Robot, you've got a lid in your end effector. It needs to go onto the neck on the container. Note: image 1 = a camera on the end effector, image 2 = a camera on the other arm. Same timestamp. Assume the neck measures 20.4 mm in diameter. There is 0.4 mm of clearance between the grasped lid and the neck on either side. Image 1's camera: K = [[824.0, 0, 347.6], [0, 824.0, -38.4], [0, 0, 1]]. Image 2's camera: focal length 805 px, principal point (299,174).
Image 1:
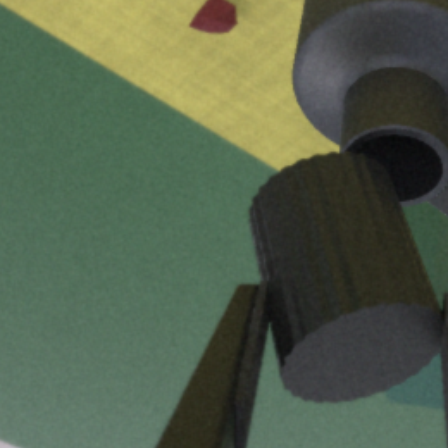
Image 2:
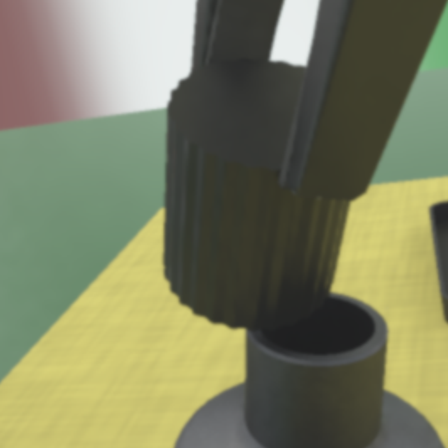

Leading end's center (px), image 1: (321,202)
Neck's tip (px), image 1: (395,169)
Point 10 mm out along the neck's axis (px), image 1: (394,214)
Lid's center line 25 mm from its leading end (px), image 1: (359,334)
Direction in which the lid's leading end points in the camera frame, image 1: [-0.26, -0.57, 0.78]
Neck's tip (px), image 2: (316,323)
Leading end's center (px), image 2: (249,265)
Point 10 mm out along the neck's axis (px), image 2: (319,259)
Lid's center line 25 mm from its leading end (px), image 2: (265,130)
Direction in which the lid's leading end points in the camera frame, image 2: [-0.12, 0.78, 0.61]
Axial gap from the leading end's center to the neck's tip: 4 mm
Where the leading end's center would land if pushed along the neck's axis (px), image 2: (249,290)
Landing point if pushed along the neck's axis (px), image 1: (323,183)

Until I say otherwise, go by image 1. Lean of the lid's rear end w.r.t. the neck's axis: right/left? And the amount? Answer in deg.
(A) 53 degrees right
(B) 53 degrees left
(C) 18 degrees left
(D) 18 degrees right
D

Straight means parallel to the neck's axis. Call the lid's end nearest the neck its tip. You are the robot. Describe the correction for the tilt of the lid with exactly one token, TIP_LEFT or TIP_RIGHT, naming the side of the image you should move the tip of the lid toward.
TIP_RIGHT

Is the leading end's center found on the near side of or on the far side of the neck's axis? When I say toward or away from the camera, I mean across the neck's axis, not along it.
Far side

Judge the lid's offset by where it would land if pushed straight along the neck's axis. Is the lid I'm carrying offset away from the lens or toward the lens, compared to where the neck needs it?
It's offset away from the lens.

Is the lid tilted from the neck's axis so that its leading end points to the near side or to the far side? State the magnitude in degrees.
Near side, 3 degrees

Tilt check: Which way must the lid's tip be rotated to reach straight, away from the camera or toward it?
The tip must be rotated 3° away from the camera.

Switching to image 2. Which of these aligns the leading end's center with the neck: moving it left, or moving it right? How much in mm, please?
Right, 10 mm

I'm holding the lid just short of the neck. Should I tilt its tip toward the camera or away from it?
Toward the camera.
